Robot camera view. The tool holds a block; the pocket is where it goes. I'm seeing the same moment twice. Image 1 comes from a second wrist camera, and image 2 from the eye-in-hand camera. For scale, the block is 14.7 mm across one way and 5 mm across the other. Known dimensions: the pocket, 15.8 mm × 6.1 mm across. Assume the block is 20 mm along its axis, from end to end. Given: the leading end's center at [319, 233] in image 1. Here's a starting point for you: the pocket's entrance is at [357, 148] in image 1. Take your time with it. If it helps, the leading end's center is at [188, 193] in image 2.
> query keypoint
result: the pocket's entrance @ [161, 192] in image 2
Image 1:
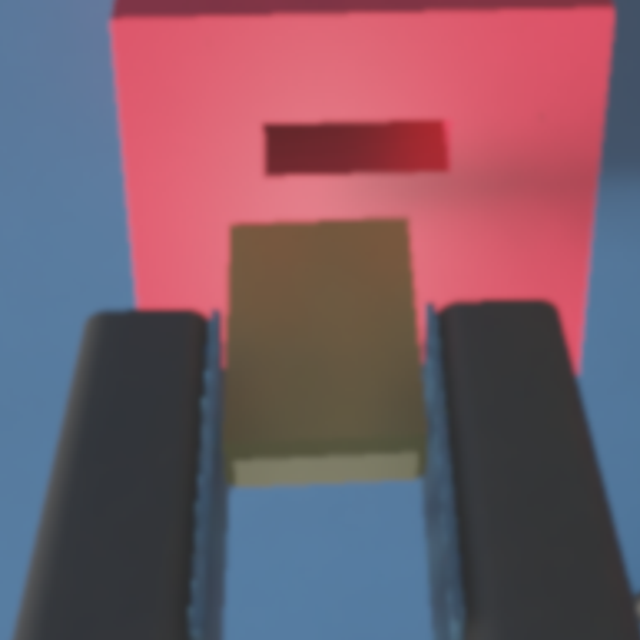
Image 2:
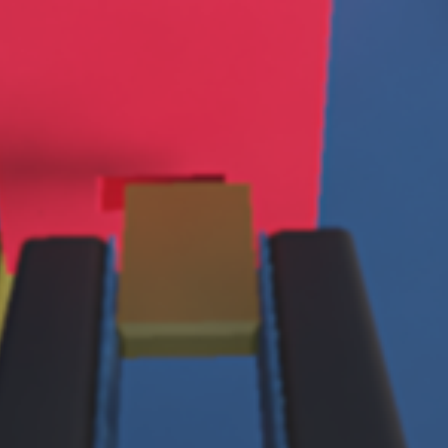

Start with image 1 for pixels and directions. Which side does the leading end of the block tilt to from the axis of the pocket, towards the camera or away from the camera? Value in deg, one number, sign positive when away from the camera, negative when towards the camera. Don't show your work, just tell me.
-3

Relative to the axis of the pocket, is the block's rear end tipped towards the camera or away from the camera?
Away

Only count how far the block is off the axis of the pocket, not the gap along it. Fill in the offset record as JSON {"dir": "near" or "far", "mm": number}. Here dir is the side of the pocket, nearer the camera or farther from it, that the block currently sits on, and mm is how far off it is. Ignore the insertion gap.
{"dir": "far", "mm": 4.8}

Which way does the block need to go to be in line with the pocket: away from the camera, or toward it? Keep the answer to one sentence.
It needs to go toward the camera.
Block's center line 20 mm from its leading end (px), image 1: [326, 464]
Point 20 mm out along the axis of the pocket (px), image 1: [366, 351]
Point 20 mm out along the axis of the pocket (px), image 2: [160, 340]
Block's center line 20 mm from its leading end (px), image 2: [188, 342]
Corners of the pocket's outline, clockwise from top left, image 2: [97, 176], [225, 173], [224, 208], [99, 211]
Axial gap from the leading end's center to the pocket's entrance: 4.6 mm
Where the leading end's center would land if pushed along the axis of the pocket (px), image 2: [188, 164]
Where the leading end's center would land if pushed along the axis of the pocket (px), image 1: [318, 191]

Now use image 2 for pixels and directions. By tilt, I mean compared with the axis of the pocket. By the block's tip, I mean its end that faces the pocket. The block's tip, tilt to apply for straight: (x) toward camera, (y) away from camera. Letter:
x

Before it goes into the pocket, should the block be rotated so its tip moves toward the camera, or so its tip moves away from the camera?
It should be rotated so its tip moves toward the camera.
